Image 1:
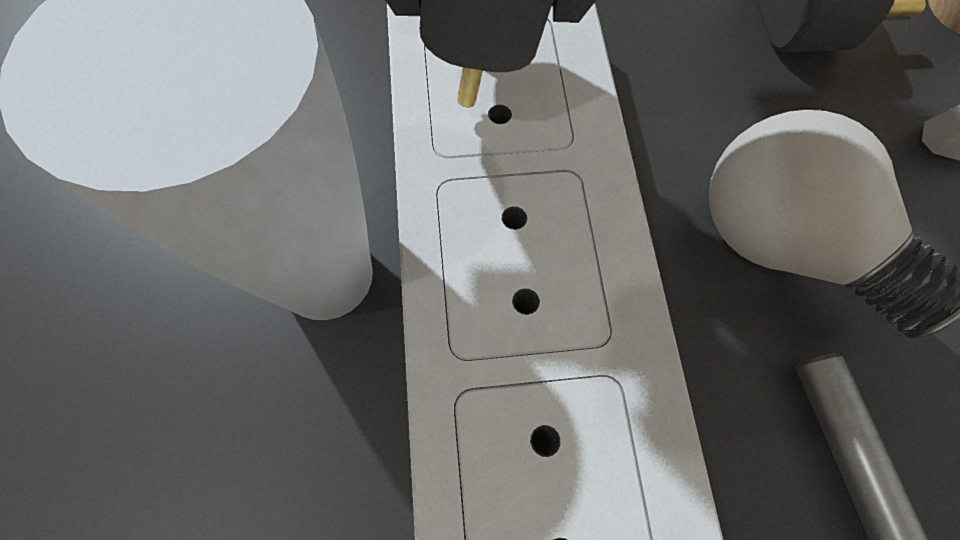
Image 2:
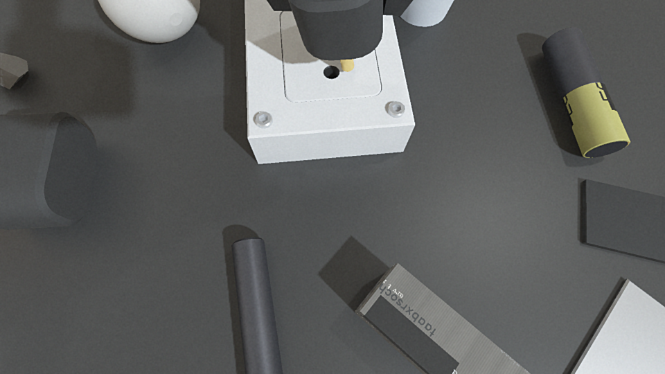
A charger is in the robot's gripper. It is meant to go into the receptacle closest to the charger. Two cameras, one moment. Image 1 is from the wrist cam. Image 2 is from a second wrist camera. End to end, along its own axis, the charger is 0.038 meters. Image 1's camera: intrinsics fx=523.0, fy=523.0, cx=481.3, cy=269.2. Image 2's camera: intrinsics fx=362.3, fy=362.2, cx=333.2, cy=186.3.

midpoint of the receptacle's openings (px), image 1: (495, 81)
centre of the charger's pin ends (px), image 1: (467, 72)
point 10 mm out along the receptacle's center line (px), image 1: (497, 50)
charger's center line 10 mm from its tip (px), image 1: (474, 36)
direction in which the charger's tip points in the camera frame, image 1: [-0.18, 0.46, 0.87]
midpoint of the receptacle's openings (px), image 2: (328, 50)
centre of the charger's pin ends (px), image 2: (348, 42)
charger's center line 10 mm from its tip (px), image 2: (345, 22)
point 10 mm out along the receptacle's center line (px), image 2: (328, 28)
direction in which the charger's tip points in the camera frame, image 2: [0.14, 0.24, 0.96]
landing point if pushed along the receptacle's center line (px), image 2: (347, 49)
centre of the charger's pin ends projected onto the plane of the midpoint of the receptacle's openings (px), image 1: (467, 82)

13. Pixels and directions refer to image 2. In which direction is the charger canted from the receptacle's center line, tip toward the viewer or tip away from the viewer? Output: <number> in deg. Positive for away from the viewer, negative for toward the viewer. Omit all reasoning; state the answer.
7

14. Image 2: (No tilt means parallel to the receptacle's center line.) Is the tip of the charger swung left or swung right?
It's swung right.

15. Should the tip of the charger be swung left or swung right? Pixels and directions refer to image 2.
It should be swung left.

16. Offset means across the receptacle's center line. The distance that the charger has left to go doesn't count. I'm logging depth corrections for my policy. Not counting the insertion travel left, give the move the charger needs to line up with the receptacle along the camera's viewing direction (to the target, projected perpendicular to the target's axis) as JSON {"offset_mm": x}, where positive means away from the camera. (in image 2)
{"offset_mm": -0.6}

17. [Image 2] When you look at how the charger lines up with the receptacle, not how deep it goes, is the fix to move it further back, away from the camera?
No

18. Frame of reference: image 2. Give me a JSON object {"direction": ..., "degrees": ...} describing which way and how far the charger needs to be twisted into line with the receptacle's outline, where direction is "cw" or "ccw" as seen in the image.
{"direction": "ccw", "degrees": 8}

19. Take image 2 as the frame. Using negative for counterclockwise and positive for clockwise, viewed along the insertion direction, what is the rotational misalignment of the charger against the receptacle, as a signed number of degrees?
+8°

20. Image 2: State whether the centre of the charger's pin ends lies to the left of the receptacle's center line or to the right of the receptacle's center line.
right

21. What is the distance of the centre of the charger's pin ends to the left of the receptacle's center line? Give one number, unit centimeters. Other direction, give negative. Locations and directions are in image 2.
-0.67

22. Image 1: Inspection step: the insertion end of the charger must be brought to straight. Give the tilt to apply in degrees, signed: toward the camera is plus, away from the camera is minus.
-7°

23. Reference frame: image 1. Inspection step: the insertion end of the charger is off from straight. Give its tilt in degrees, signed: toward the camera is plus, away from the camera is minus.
7°

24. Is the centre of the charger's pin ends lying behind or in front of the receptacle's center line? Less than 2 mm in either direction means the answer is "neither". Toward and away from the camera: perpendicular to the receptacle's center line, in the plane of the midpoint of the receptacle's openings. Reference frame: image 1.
neither
